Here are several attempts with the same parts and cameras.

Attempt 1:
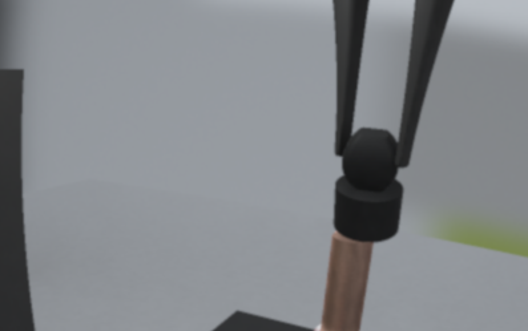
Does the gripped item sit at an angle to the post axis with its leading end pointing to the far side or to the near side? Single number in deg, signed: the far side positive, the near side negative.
17
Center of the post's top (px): [353, 237]
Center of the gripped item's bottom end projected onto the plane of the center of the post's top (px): [364, 238]
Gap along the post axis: 6.7 mm

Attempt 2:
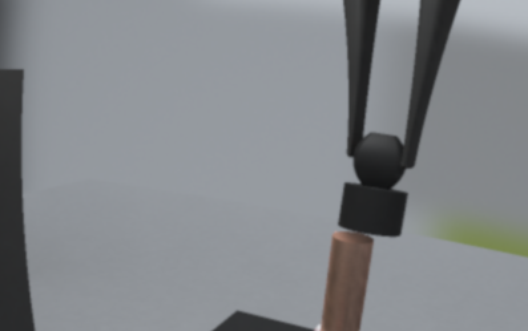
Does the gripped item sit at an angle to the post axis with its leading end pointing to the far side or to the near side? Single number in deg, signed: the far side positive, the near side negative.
-6
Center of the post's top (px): [353, 237]
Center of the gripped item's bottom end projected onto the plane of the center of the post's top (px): [368, 236]
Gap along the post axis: 3.4 mm

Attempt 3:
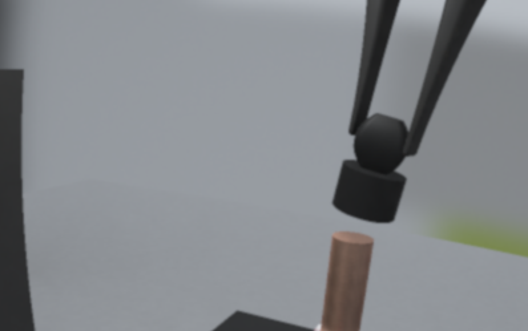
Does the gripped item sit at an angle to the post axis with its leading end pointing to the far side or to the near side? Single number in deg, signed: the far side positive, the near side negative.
4
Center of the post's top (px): [353, 237]
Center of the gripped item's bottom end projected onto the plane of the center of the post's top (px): [359, 235]
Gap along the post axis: 12.7 mm

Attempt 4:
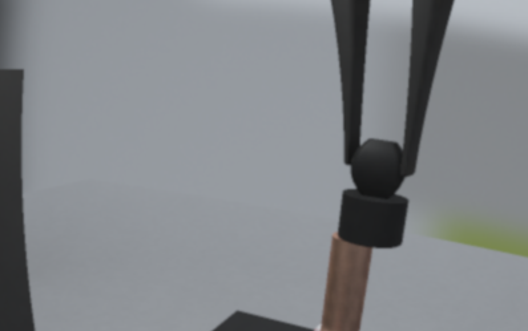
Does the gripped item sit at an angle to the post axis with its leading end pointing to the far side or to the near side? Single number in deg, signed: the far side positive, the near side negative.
0
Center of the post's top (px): [353, 237]
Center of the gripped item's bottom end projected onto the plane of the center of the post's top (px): [369, 240]
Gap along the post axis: 0.8 mm

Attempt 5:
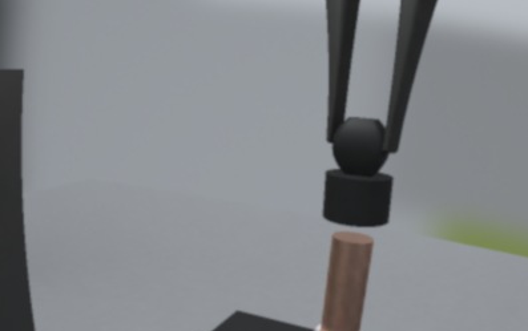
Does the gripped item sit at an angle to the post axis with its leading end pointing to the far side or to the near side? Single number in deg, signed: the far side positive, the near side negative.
1
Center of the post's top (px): [353, 237]
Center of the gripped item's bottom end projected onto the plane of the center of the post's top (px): [352, 238]
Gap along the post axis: 10.1 mm

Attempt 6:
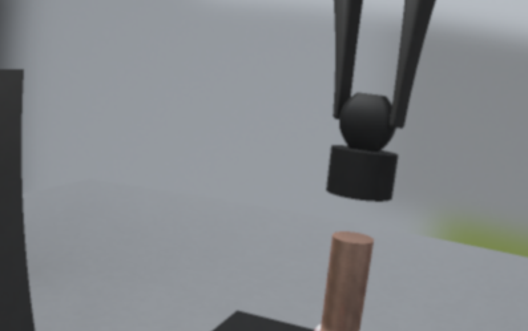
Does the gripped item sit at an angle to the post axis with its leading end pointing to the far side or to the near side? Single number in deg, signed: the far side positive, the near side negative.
0
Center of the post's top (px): [353, 237]
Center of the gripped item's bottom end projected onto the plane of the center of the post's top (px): [353, 237]
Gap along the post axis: 21.8 mm

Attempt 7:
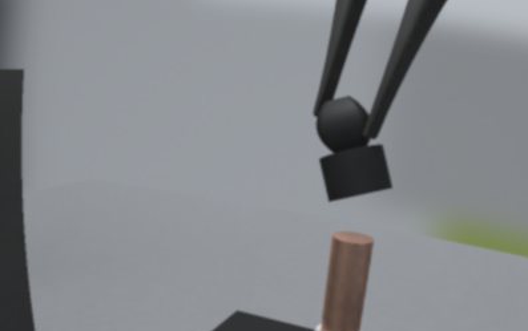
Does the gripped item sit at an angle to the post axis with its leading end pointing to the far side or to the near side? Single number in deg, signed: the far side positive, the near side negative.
-10
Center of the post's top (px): [353, 237]
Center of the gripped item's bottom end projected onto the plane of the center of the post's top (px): [355, 235]
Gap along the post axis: 20.8 mm

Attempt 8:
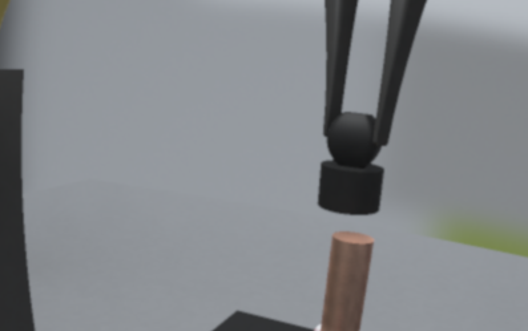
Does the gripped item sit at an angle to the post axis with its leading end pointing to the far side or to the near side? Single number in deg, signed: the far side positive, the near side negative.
3
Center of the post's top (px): [353, 237]
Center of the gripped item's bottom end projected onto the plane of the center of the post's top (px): [345, 228]
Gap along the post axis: 11.9 mm
